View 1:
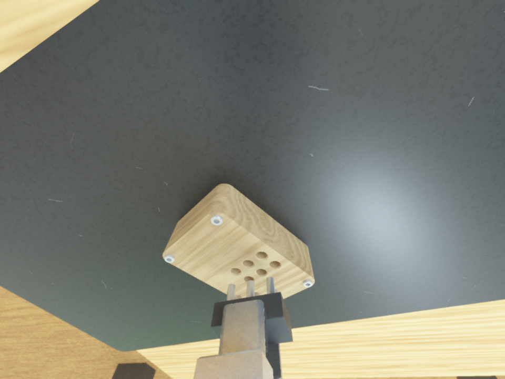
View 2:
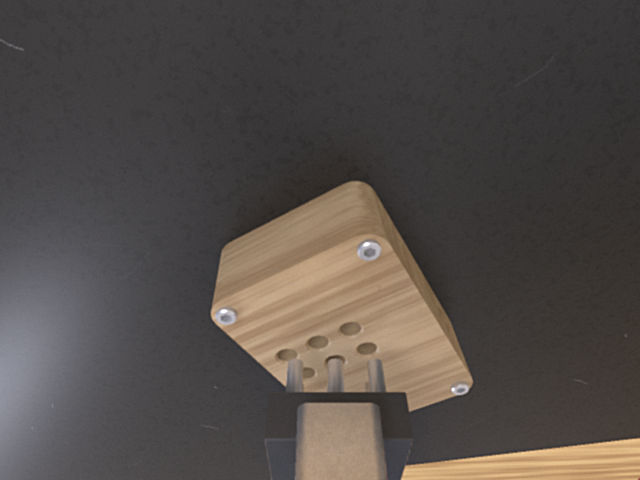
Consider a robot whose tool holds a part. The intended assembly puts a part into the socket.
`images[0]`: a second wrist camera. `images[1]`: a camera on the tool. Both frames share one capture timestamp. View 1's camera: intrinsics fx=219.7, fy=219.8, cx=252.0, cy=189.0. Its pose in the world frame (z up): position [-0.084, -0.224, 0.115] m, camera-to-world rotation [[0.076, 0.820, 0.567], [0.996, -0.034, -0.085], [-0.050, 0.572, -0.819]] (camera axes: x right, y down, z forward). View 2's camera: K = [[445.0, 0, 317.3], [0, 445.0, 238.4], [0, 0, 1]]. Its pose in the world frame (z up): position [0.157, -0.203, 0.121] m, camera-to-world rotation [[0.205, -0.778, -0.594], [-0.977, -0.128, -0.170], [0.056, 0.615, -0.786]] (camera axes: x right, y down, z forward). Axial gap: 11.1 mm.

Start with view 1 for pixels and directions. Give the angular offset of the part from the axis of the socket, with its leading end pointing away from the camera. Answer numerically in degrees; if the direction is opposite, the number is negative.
4
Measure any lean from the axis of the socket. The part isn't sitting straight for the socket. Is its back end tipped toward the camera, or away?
Toward
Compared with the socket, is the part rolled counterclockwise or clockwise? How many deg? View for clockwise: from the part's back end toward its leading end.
30 degrees clockwise
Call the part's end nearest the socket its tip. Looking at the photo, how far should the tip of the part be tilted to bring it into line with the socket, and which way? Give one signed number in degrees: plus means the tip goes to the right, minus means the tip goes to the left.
2°
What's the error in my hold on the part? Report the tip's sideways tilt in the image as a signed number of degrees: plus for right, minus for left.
-2°
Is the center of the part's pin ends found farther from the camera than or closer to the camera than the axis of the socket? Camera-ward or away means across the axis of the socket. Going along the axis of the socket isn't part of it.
farther
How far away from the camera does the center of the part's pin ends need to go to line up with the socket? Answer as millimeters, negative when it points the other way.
-4
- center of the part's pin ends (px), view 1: (253, 288)
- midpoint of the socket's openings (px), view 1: (254, 268)
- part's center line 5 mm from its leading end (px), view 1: (253, 296)
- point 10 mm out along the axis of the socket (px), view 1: (254, 282)
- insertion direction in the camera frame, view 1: [0.05, -0.57, 0.82]
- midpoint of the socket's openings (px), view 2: (327, 353)
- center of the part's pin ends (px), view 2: (334, 374)
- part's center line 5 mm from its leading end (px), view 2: (335, 389)
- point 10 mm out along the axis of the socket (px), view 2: (329, 379)
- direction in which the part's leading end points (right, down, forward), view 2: [0.00, -0.65, 0.76]
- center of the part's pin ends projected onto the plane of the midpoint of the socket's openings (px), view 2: (331, 345)
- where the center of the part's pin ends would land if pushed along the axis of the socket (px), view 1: (254, 272)
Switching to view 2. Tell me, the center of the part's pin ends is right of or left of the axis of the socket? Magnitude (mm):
2 mm right
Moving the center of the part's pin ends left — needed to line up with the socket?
yes
